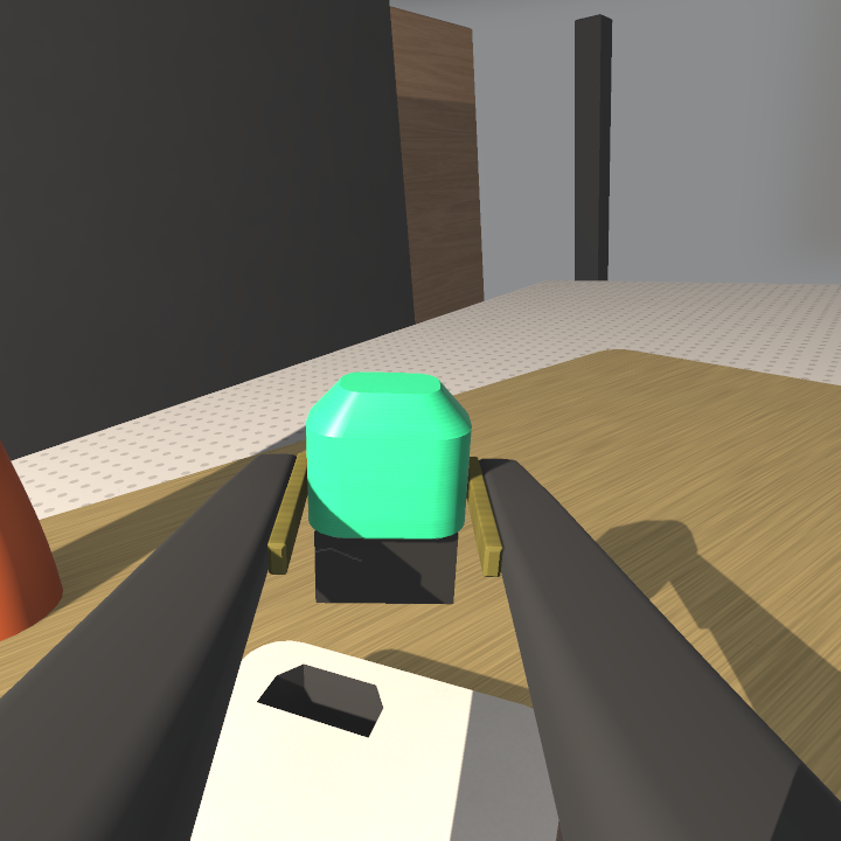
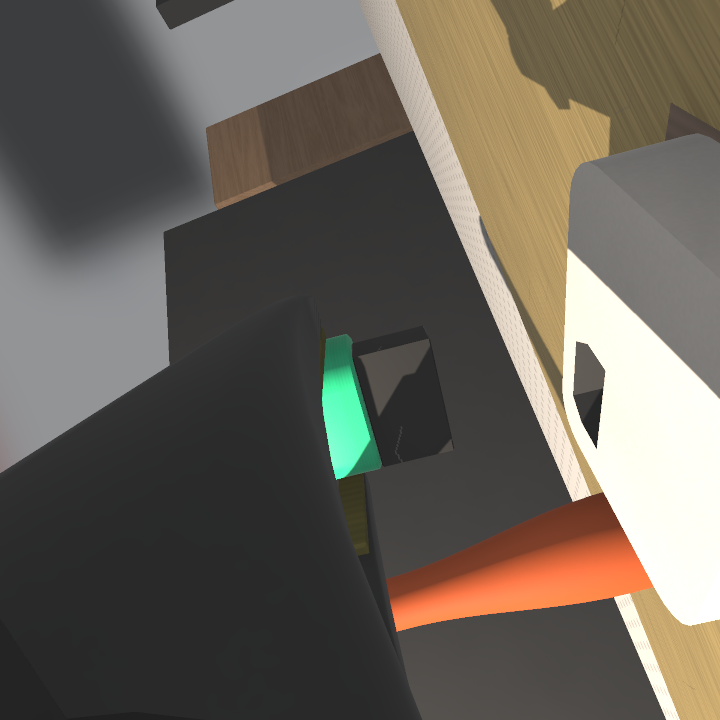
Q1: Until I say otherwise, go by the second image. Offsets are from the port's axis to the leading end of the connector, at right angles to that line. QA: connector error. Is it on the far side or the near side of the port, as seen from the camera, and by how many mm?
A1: Near side, 8.2 mm

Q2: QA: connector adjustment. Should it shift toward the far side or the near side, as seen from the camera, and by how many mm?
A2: Far side, 8.2 mm

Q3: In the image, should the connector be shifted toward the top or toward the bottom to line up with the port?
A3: Toward the bottom
